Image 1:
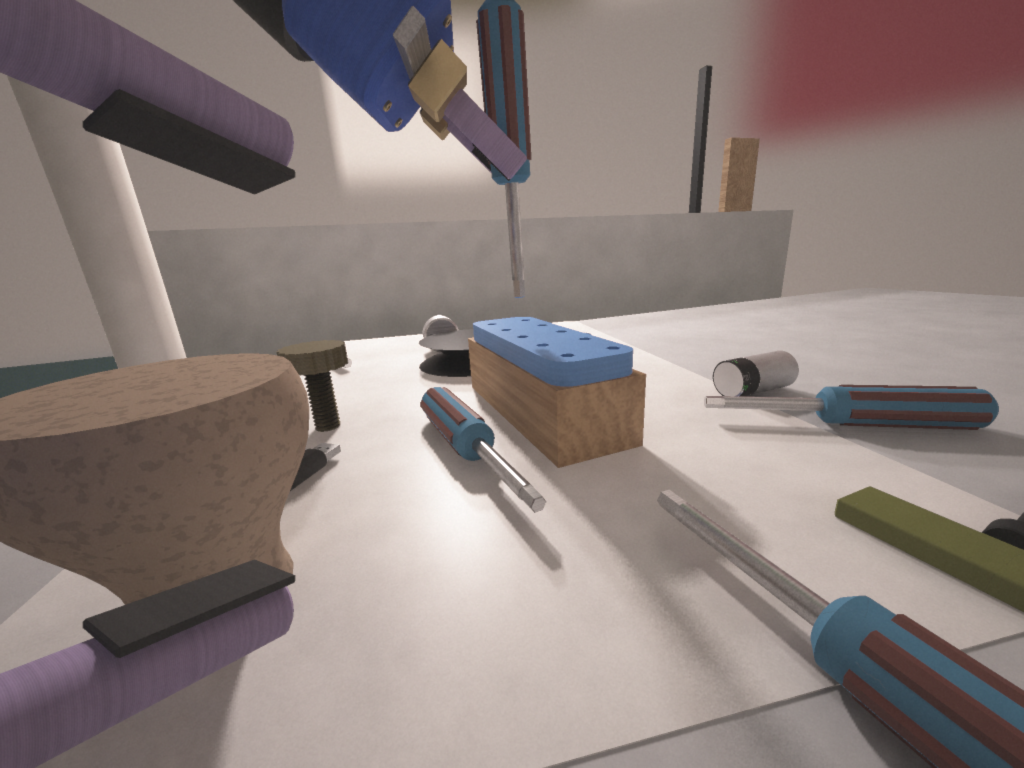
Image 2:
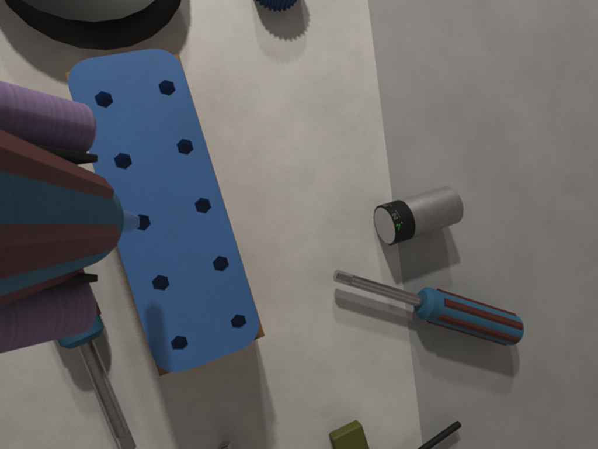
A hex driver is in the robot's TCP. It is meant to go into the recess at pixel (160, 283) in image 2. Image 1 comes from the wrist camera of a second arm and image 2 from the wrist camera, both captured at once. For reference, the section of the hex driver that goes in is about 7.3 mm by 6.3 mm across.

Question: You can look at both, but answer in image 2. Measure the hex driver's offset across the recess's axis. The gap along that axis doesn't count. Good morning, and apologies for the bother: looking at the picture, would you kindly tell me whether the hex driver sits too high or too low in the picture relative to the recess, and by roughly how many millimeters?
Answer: Too high, by 24.7 mm

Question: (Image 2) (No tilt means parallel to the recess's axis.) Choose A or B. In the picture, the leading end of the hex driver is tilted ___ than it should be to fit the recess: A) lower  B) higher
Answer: B

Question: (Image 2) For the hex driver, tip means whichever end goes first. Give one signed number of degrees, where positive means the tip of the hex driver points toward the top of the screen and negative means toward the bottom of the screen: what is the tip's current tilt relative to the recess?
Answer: 4

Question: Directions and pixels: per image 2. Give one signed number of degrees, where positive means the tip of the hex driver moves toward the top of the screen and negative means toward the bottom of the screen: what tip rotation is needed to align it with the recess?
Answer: -4

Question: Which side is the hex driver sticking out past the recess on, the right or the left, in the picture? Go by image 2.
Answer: left

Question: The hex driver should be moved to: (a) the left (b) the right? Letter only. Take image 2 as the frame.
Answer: b

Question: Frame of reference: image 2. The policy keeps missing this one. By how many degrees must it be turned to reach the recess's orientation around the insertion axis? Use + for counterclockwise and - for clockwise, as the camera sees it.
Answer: 17°

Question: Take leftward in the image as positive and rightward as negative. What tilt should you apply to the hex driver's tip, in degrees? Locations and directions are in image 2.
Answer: 2°

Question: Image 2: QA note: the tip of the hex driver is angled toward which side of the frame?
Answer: Right
